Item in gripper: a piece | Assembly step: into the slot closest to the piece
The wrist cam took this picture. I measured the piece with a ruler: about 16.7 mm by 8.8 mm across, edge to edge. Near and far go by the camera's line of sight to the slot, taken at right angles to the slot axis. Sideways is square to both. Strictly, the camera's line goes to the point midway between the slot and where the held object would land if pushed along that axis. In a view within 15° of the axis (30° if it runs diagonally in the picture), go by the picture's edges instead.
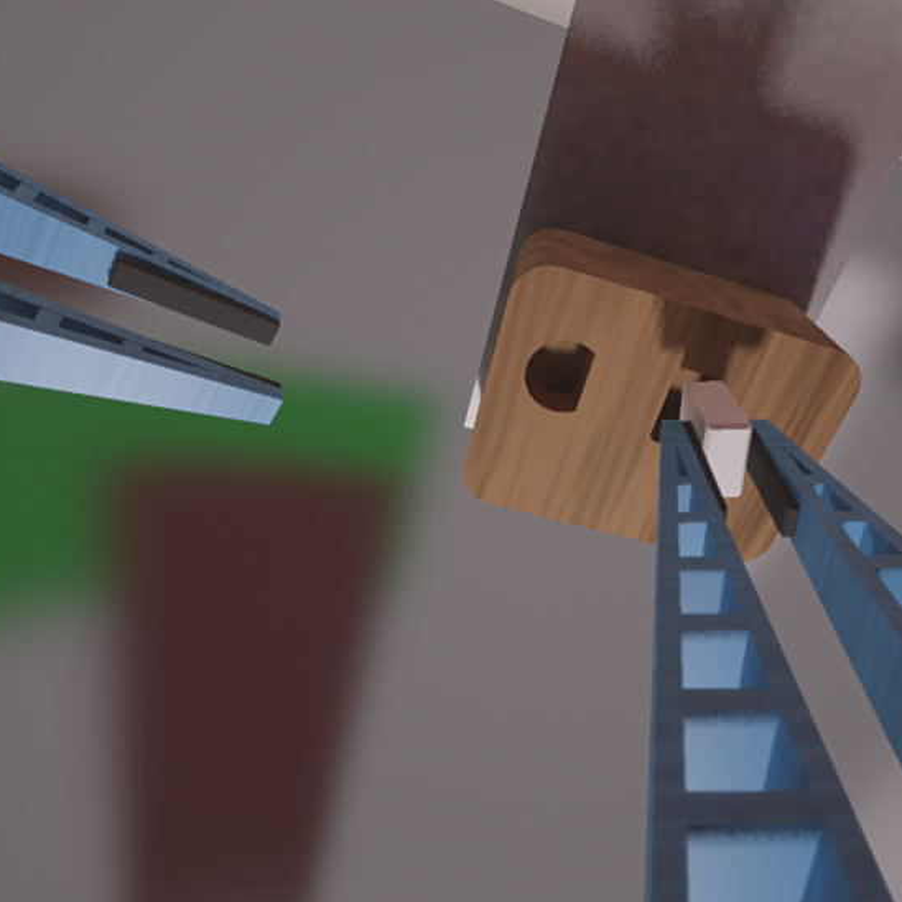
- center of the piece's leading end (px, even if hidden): [699, 414]
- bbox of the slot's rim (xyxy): [647, 367, 726, 452]
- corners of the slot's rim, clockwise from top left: [678, 367], [726, 380], [692, 452], [647, 440]
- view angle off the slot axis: 29°
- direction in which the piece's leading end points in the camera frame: [-0.06, -0.48, 0.87]
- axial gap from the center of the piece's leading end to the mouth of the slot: 4.1 mm
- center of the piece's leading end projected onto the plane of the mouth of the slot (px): [695, 406]
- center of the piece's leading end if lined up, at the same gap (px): [689, 419]
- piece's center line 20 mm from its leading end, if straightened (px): [719, 461]
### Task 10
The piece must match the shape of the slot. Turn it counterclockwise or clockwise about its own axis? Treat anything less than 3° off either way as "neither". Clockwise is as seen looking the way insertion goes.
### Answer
clockwise
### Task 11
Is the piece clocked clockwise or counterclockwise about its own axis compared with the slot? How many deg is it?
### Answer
counterclockwise, 17°
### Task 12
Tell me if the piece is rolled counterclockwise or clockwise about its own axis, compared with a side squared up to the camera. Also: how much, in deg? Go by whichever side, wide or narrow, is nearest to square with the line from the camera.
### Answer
clockwise, 29°
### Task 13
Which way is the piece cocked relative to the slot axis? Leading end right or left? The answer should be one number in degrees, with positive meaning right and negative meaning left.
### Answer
-3
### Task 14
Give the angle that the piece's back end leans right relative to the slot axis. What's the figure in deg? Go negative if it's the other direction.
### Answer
3
